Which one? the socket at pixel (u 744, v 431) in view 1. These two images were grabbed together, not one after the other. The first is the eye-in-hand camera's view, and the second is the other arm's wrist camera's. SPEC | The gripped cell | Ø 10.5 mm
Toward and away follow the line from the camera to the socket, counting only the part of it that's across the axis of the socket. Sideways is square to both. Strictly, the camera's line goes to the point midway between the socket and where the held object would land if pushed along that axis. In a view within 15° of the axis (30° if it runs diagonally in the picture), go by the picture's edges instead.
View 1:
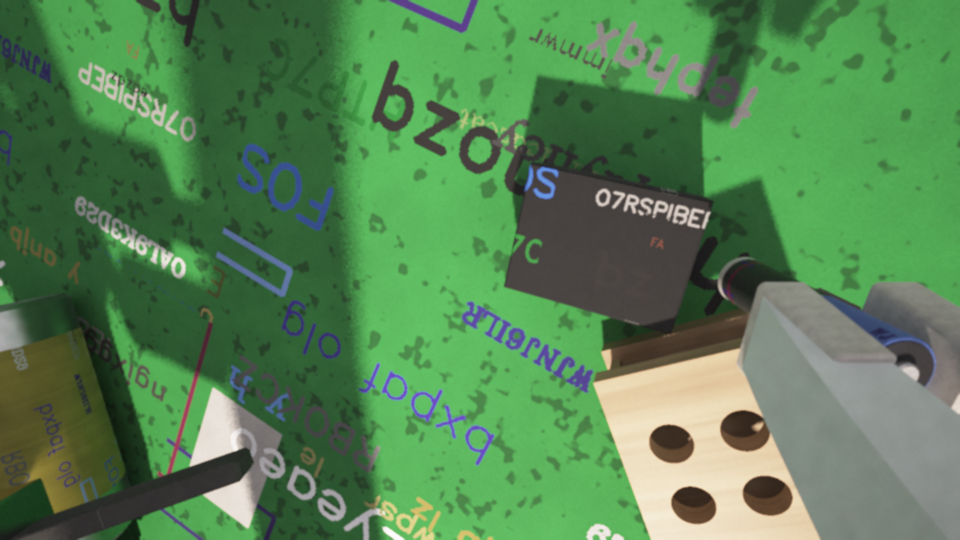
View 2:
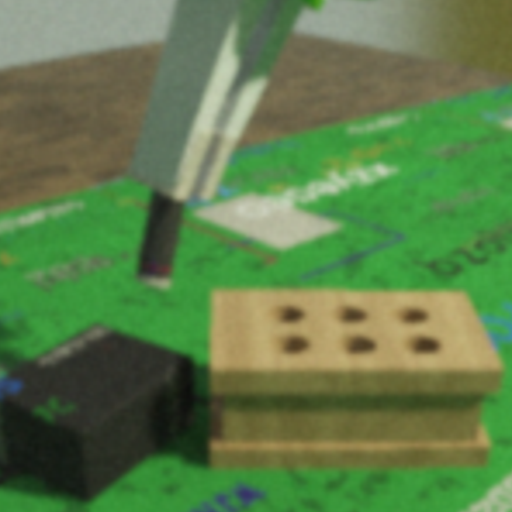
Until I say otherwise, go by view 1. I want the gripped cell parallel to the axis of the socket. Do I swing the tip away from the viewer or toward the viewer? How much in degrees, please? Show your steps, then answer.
Tip at (740, 279)
10 mm back along its center line: (765, 293)
If it were straight, that would be at (748, 289)
The difference has a component of 10.6 px away from the viewer
At about 4.81 px/mm, that's 10.6 / 4.81 = 2.2 mm
Its rear end leans asin(2.2 / 10) = 13° that way, so its tip points toward the viewer
Final answer: away, 13°

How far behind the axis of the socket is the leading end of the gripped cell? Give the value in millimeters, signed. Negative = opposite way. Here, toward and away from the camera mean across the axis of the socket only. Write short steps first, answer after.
View 1: tip at (740, 279), socket at (744, 431)
View 2: tip at (151, 283), socket at (286, 314)
Let g be the gap along the axis, d the offset away from view 1's camera, and s the offset to the right in view 1
s ≈ 14.0 mm
In view 1 it looks -31.2 mm out along the axis: 0.48 g + 0.87 d - 0.09 s = -31.2
In view 2 it looks 7.5 mm out along the axis: 0.9 g + 0.08 d + 0.44 s = 7.5
Solving: g = 4.8 mm, d = -37.1 mm
Final answer: -37.1

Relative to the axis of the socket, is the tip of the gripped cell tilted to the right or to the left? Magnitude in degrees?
left, 14°
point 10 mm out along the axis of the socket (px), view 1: (752, 452)
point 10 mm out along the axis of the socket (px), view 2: (287, 282)
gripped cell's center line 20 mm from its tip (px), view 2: (165, 215)
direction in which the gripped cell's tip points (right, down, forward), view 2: [-0.20, 0.96, 0.18]
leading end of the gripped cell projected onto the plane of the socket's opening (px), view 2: (152, 298)
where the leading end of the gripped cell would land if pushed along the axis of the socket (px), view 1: (736, 274)

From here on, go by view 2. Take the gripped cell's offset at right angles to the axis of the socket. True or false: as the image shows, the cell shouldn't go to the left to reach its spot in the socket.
True

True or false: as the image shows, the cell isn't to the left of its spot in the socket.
False
